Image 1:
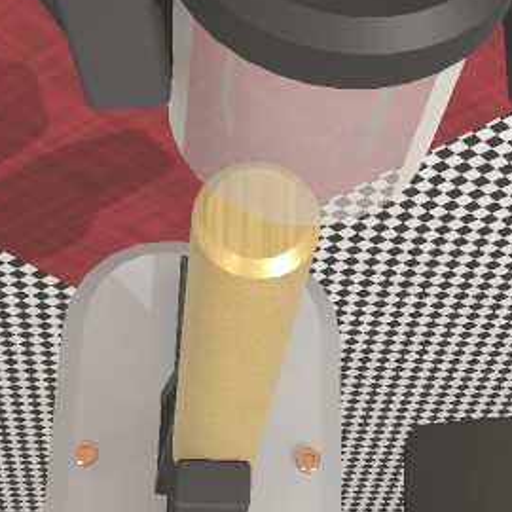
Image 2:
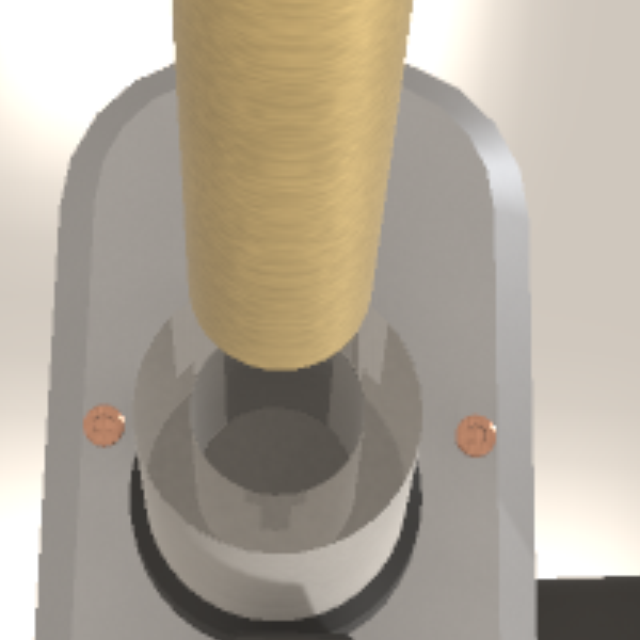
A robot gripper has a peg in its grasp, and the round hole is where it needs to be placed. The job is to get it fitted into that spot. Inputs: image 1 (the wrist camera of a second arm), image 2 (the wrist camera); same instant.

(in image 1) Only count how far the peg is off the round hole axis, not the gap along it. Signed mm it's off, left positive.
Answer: 1.9 mm

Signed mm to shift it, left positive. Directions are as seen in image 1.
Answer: -1.9 mm
